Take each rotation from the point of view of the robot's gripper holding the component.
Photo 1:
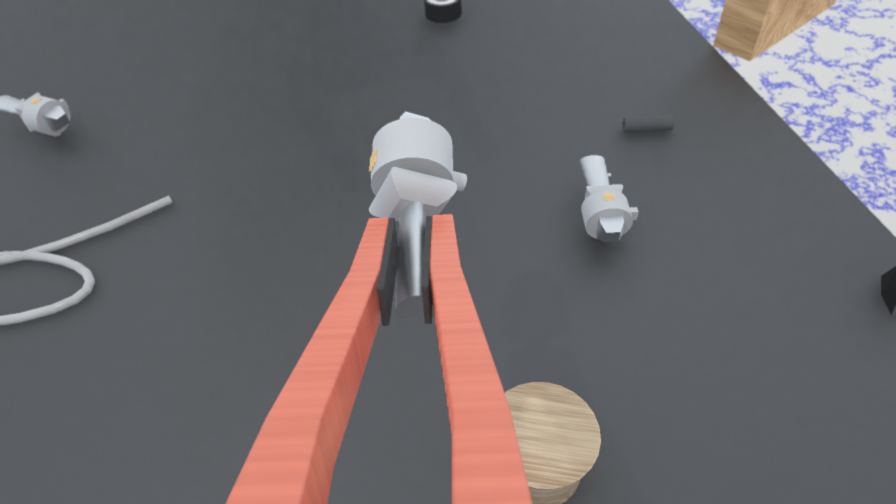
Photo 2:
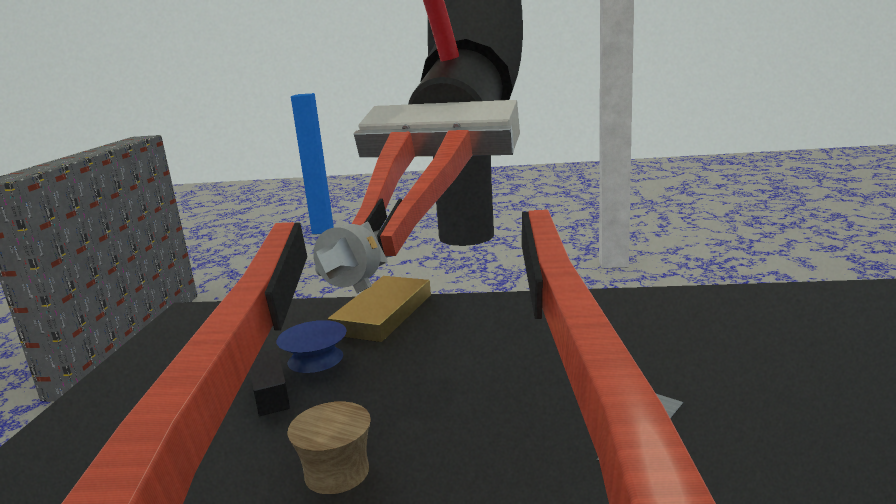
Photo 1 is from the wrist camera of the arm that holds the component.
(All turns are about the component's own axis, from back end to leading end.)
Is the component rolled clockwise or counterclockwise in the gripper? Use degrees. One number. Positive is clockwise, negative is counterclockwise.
27
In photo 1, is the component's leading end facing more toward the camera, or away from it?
away
